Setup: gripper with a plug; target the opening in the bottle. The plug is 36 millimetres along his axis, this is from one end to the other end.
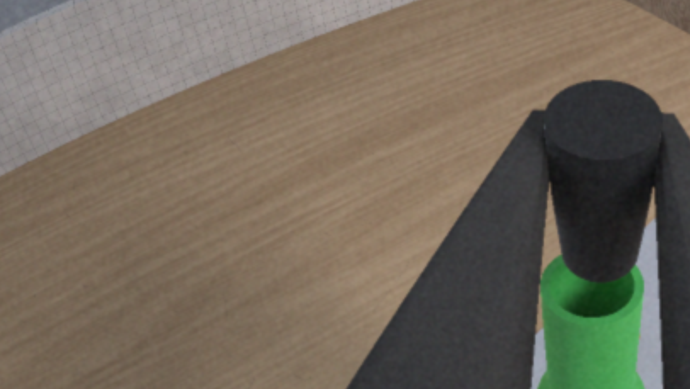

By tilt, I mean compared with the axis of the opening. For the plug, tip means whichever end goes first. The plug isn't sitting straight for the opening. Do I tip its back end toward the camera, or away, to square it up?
Away

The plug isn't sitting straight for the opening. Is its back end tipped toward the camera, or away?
Toward

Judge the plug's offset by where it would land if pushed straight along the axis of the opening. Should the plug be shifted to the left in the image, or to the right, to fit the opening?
It should be shifted to the left.

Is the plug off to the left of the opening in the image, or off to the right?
It's off to the right.

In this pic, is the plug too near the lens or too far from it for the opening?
Too near

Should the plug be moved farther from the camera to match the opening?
Yes
